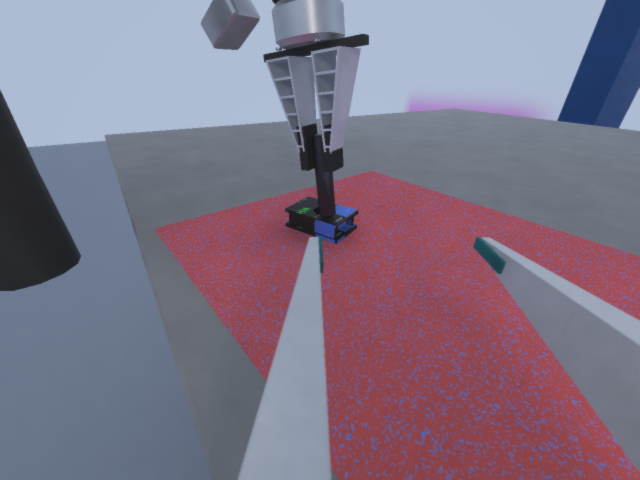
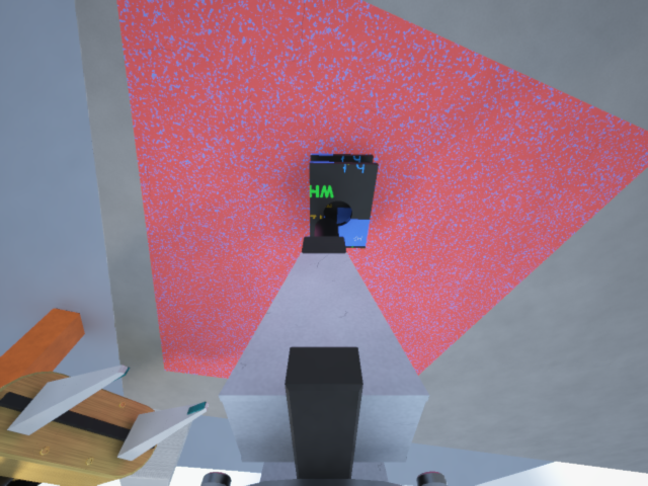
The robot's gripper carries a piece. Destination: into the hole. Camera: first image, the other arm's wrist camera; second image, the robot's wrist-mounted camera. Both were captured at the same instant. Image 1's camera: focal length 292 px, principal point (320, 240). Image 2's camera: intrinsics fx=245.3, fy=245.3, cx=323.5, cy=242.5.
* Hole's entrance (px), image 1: (322, 210)
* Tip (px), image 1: (327, 214)
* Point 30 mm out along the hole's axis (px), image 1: (323, 182)
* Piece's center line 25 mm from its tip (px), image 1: (325, 190)
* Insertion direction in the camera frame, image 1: [-0.02, 0.86, 0.50]
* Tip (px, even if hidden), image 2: (326, 227)
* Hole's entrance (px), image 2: (337, 214)
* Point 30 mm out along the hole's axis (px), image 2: (340, 239)
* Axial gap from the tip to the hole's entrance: 0.9 mm
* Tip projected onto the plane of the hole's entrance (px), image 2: (326, 226)
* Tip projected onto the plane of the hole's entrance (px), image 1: (327, 215)
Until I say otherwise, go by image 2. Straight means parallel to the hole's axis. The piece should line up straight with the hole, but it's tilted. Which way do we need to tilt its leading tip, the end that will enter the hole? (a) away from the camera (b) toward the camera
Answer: b
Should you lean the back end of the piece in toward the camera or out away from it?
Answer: away
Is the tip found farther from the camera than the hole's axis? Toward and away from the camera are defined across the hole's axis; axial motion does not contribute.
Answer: Yes
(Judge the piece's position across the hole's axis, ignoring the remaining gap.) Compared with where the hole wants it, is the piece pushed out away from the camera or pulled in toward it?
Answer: Pushed out
